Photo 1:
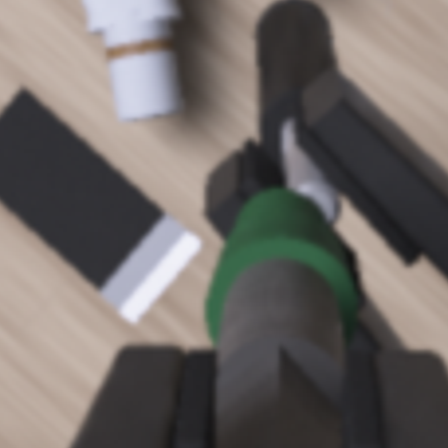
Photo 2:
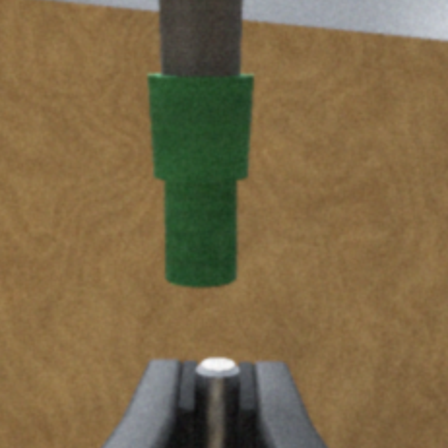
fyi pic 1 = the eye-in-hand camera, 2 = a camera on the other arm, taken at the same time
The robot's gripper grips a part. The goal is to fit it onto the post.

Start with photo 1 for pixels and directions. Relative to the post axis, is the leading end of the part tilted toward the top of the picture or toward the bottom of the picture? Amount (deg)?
0 degrees
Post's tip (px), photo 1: [315, 209]
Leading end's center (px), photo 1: [282, 233]
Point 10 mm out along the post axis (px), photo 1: [318, 232]
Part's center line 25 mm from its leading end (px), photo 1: [281, 300]
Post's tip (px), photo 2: [218, 364]
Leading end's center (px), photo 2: [200, 279]
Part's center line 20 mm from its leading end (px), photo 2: [200, 141]
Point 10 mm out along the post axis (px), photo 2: [219, 297]
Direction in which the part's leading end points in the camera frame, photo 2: [0.00, 0.97, 0.23]
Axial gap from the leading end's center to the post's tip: 11.8 mm
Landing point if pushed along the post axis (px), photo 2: [199, 357]
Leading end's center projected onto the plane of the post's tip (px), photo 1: [281, 206]

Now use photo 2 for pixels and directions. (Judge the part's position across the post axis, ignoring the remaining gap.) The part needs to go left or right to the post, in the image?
Right
